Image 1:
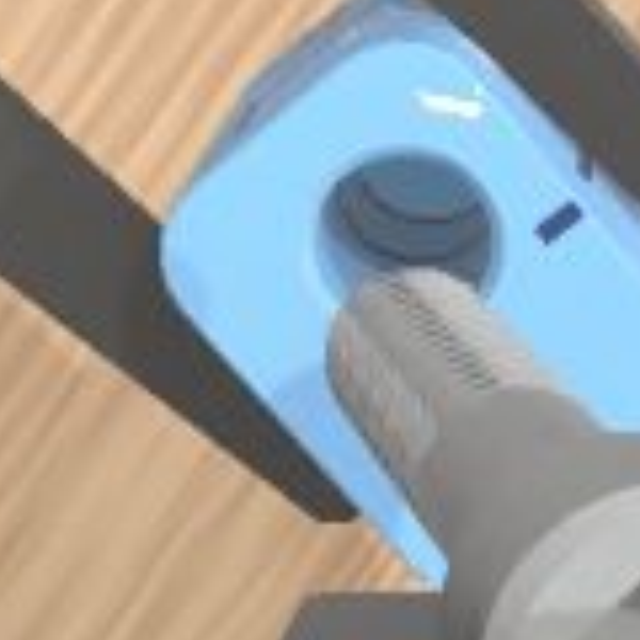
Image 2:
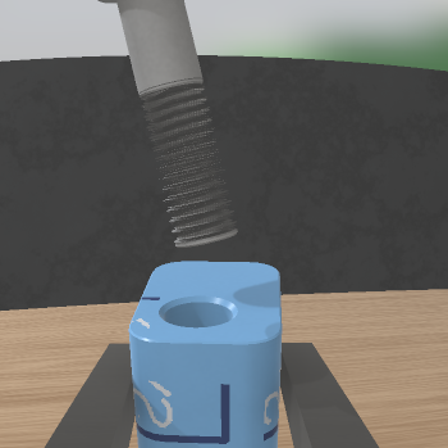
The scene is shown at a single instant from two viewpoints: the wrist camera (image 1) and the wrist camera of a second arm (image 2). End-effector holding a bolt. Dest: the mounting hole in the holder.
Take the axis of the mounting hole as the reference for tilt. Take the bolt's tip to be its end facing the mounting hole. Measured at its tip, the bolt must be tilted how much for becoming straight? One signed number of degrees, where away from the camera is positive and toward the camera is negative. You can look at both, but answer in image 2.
+12°
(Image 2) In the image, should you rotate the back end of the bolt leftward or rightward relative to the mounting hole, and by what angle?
Rightward, 12°
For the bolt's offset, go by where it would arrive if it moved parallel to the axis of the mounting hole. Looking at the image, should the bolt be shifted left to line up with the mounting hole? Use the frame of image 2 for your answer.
Yes
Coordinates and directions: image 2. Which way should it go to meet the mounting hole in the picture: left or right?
Left
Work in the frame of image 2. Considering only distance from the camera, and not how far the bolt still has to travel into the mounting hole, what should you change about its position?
Move it closer to the camera
